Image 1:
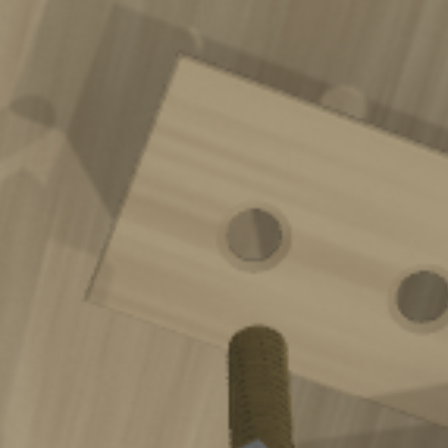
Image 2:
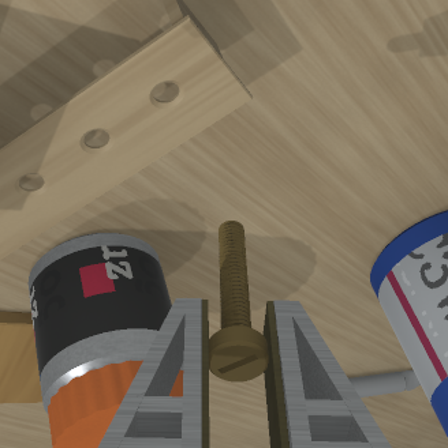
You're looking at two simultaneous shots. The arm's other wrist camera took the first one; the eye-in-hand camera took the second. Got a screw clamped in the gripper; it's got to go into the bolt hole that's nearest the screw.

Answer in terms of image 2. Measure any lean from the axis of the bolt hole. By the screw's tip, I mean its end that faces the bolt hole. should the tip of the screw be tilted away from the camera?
no
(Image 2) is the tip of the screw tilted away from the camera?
yes
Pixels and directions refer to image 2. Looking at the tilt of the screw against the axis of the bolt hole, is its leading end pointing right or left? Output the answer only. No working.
right
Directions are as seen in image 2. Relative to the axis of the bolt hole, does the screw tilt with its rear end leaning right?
no
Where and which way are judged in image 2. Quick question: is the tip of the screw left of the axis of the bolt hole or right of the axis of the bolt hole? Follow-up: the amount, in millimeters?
right, 3.0 mm
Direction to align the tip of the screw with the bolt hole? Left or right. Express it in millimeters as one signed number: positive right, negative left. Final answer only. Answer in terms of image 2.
-3.0
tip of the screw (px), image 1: (257, 346)
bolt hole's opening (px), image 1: (254, 237)
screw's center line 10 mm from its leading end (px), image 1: (261, 427)
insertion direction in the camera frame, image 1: [-0.01, -0.32, 0.95]
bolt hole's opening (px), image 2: (167, 94)
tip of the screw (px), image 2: (231, 229)
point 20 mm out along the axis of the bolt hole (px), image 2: (188, 156)
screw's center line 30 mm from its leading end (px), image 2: (237, 351)
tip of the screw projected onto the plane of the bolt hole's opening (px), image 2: (180, 92)
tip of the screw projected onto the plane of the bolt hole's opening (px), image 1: (236, 215)
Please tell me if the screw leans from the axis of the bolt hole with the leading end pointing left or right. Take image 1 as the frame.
right
